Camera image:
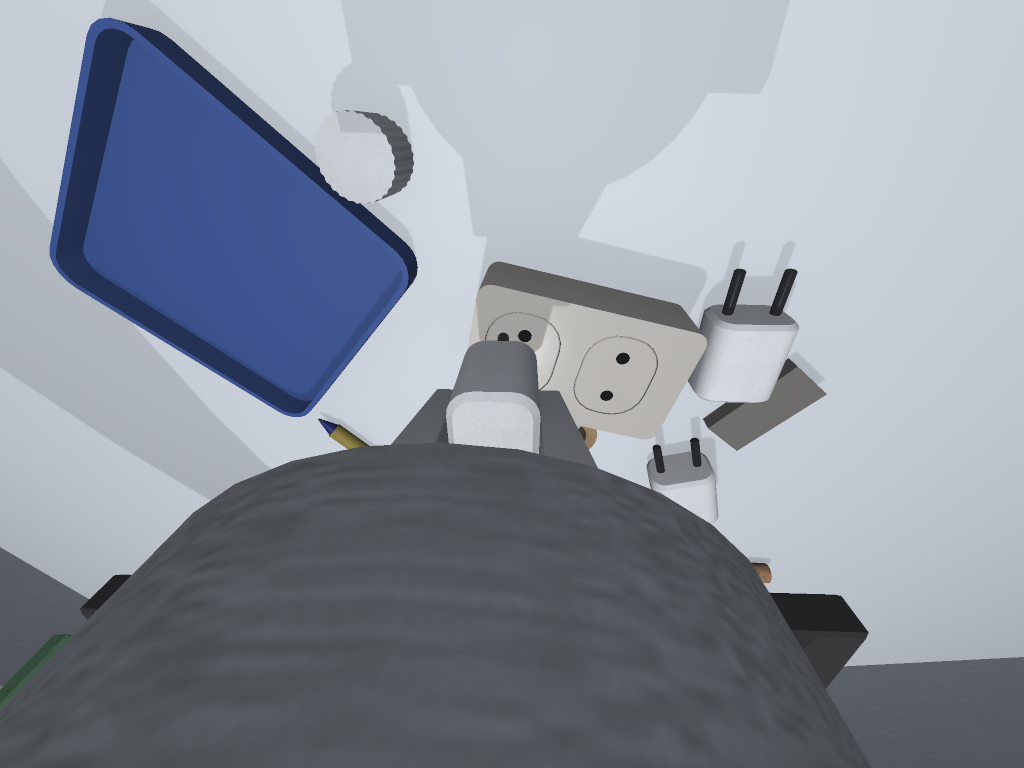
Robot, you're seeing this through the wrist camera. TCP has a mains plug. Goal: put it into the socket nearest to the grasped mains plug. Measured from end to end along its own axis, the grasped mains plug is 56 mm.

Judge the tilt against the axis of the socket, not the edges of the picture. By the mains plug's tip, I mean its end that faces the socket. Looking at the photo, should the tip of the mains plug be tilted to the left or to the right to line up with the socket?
To the right.
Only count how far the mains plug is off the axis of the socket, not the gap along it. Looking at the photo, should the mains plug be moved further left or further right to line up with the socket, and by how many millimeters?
Further right, 6.2 mm
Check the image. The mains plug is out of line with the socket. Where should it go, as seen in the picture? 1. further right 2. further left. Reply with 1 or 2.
1
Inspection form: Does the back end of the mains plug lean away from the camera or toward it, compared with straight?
The back end leans 5° toward the camera.
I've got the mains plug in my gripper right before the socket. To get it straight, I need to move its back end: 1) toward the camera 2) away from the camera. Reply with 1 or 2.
2
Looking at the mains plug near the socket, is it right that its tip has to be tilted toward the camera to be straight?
Yes
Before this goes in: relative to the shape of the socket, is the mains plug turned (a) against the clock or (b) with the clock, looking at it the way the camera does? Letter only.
a
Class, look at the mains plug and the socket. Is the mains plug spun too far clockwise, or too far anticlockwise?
anticlockwise
